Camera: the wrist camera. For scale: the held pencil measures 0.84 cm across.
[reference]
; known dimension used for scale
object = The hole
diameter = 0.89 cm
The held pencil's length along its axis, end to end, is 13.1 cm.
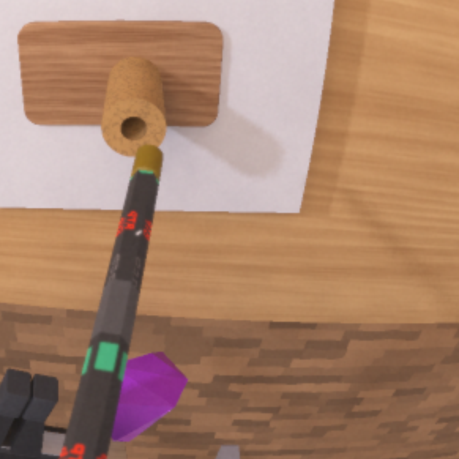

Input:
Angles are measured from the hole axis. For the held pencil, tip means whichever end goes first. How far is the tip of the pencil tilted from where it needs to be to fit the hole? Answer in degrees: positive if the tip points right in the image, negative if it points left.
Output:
+7°
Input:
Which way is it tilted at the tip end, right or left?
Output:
right
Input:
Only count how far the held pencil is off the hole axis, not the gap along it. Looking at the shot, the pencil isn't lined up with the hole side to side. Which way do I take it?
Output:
Left
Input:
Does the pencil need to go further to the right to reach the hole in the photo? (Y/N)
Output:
N
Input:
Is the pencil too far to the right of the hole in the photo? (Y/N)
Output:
Y
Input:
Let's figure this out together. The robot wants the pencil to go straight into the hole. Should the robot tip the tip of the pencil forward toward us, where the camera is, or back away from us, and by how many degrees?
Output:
Back away from us, 7 degrees.
